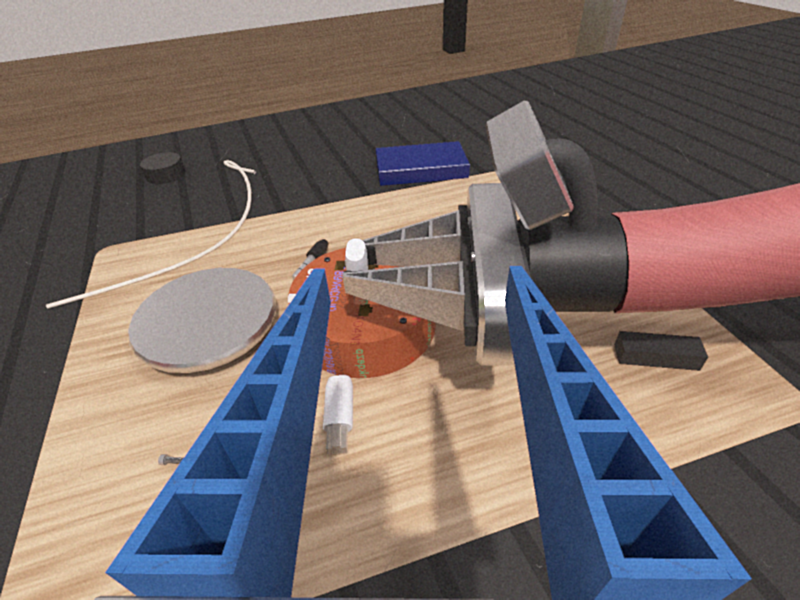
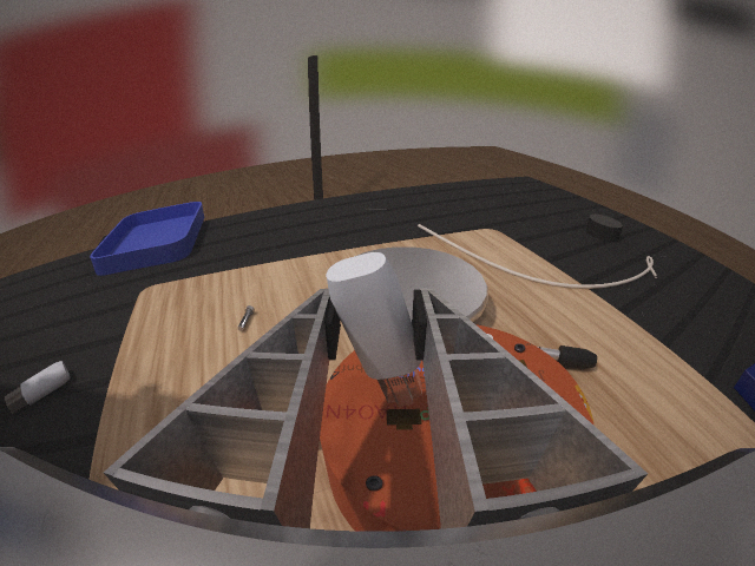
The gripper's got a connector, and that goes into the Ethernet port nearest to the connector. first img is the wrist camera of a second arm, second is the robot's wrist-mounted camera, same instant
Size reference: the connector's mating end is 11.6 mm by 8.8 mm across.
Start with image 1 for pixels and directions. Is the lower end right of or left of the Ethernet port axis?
Left

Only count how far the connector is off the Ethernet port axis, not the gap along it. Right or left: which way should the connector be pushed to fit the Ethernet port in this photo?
It should be pushed to the right.

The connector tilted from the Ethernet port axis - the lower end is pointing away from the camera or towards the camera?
Away

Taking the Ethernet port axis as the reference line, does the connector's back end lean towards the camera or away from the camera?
Towards
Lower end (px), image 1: (360, 297)
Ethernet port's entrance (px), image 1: (364, 309)
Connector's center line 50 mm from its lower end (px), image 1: (355, 250)
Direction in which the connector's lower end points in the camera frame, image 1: [-0.01, 0.52, 0.86]
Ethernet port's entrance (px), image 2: (403, 416)
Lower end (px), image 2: (404, 392)
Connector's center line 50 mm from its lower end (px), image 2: (356, 269)
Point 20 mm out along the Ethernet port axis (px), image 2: (406, 377)
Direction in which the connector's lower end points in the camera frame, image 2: [0.28, 0.79, 0.55]
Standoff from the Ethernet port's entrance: 11.6 mm
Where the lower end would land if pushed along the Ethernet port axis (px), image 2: (403, 414)
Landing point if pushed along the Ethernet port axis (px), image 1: (362, 310)

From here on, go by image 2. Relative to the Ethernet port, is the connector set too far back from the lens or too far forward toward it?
Too far back from the lens, 1.3 mm.
